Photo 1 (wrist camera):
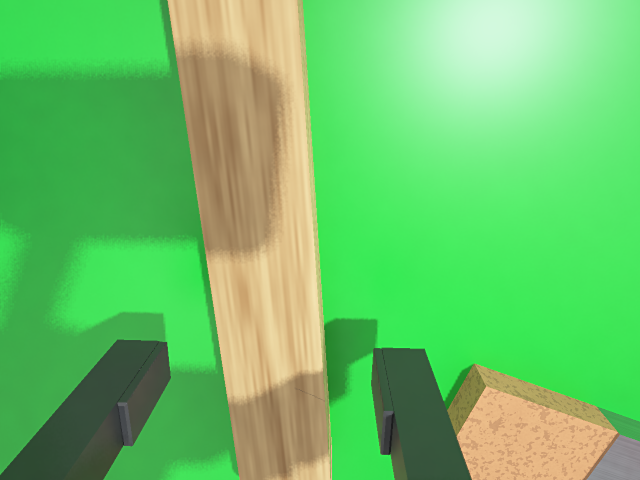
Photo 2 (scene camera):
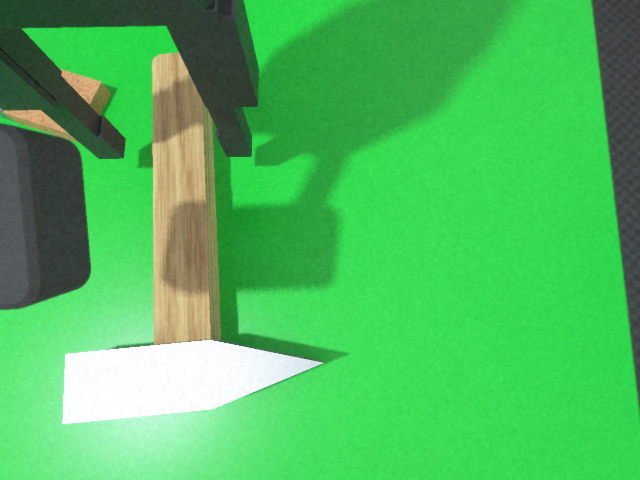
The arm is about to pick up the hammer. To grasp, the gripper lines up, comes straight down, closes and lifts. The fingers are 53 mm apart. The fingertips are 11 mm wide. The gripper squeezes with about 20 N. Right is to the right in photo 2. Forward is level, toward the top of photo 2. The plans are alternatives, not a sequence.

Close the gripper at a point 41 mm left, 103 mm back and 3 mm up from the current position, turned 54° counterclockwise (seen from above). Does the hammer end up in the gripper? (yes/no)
no

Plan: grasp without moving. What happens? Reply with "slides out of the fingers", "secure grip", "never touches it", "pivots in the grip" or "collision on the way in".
never touches it

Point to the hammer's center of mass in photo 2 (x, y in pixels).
[179, 359]

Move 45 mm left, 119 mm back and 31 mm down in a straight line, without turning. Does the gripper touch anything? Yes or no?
Yes

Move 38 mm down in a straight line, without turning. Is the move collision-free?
No.

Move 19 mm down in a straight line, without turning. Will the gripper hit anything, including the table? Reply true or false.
false
